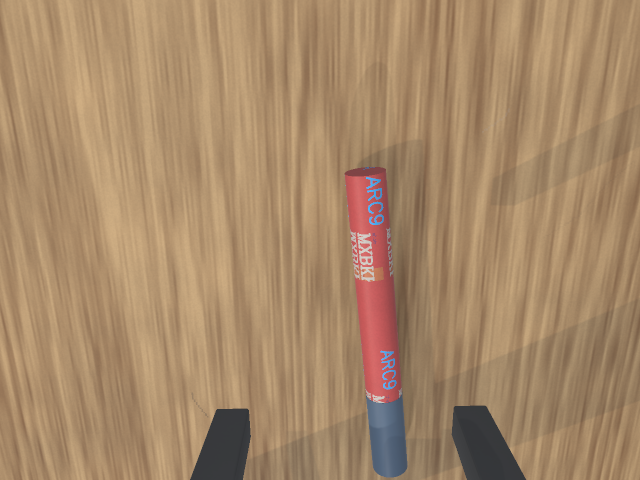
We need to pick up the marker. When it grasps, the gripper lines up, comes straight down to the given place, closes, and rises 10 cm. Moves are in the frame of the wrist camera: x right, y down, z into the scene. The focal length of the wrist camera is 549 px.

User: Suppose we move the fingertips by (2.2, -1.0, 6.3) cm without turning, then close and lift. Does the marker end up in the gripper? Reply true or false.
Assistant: false

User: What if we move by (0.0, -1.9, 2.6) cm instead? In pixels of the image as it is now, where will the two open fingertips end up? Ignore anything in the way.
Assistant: (259, 343) and (434, 340)

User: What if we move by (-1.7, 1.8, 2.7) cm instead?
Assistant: (211, 448) and (385, 446)
